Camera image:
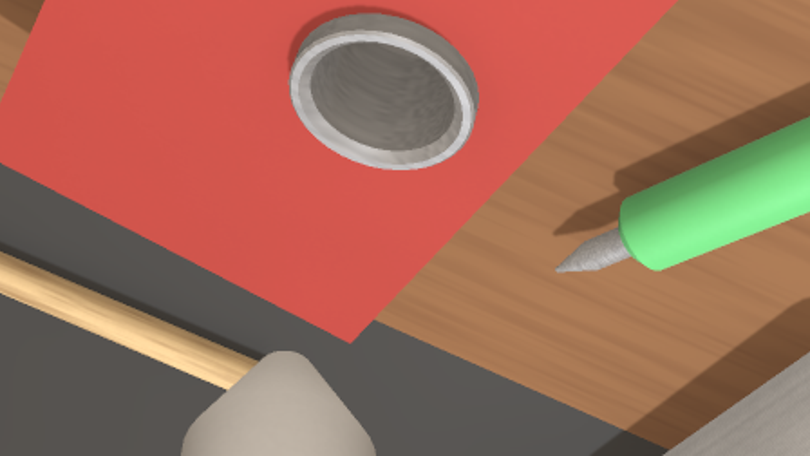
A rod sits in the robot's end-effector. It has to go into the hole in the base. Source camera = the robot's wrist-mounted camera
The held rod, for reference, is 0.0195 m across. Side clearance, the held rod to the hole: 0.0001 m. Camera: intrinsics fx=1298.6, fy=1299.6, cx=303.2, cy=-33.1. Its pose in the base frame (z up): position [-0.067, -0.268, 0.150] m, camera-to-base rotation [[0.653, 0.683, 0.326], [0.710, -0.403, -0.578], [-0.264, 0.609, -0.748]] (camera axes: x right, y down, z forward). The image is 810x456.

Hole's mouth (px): [379, 105]
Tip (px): [285, 370]
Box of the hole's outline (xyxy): [307, 48, 452, 157]
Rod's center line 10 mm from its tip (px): [279, 446]
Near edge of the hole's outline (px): [396, 53]
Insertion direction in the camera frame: [0.26, -0.61, 0.75]
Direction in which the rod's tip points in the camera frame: [0.05, -0.49, 0.87]
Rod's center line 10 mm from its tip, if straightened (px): [258, 453]
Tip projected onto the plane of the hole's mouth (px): [374, 98]
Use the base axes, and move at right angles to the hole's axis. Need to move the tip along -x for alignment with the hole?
No
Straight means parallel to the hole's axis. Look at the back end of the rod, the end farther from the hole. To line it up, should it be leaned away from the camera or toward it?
Away
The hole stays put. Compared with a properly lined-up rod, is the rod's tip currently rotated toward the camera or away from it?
The tip is rotated 12° away from the camera.
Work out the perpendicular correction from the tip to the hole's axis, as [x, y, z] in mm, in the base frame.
[1.3, -0.2, 0.0]
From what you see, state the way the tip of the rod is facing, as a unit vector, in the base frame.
[-0.02, -0.27, -0.96]
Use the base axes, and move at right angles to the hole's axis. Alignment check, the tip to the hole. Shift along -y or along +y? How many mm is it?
-y, 0.2 mm
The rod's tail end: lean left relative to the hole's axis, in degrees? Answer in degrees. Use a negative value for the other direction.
-10
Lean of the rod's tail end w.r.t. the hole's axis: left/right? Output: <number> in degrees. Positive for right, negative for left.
10
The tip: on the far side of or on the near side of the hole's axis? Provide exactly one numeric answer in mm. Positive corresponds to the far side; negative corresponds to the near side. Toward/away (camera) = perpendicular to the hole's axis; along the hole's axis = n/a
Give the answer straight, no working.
-0.9
